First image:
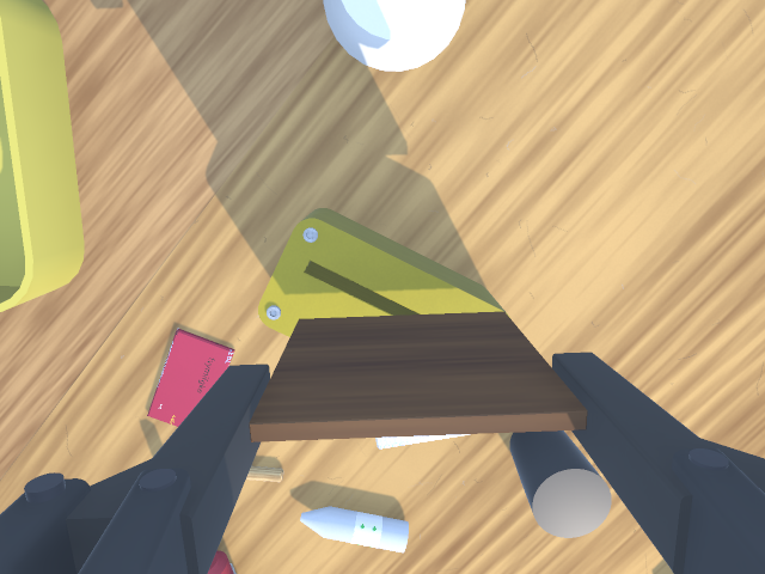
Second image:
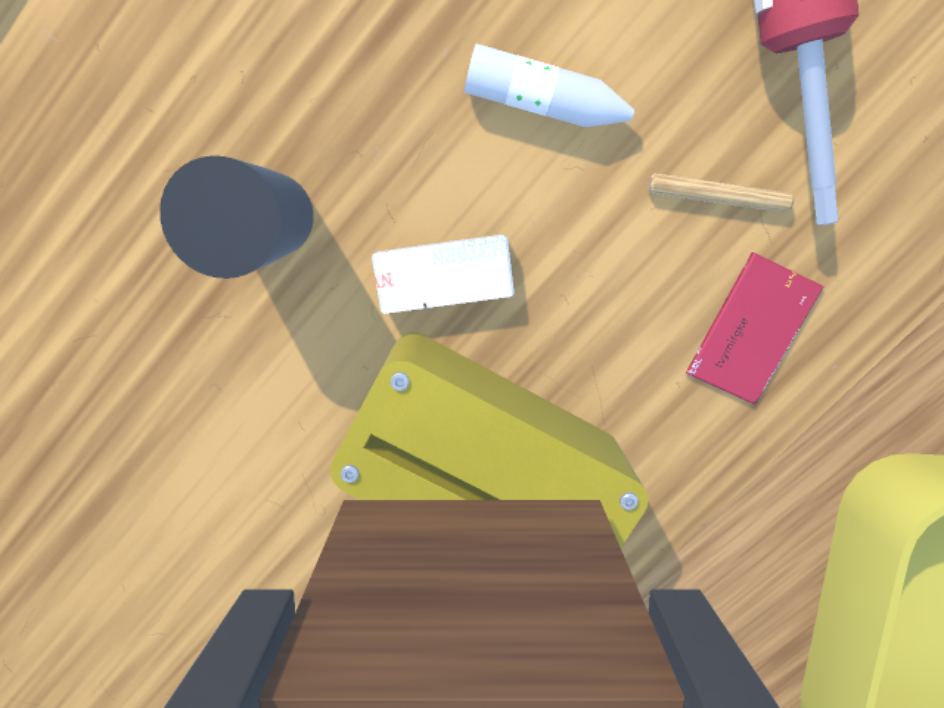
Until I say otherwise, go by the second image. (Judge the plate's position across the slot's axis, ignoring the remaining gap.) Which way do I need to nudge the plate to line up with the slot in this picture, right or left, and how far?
Right, 1.3 mm
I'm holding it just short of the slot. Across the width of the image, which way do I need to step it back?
To the right.
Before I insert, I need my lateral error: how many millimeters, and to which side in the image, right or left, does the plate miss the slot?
1.3 mm, left
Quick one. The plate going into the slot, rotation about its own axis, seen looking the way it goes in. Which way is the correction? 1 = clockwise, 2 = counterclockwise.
1
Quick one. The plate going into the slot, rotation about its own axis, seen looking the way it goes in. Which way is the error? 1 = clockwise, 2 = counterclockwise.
2
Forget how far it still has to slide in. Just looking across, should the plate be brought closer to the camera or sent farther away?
farther away
